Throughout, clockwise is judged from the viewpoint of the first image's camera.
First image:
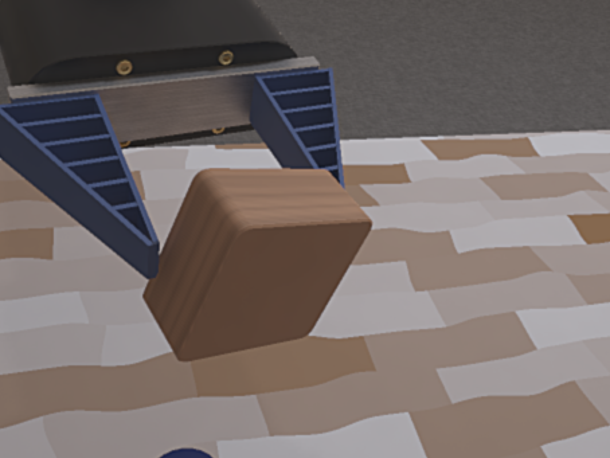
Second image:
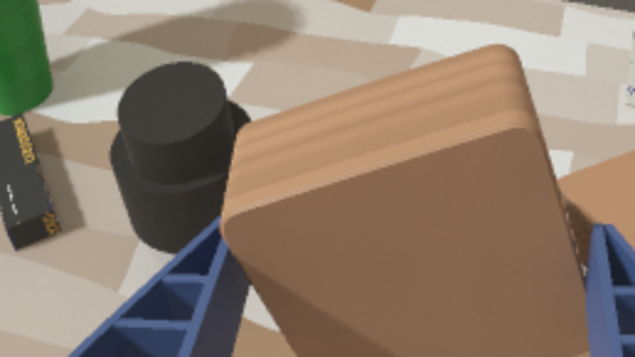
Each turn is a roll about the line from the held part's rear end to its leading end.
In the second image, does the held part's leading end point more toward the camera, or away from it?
Away

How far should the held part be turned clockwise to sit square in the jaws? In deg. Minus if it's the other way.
-18
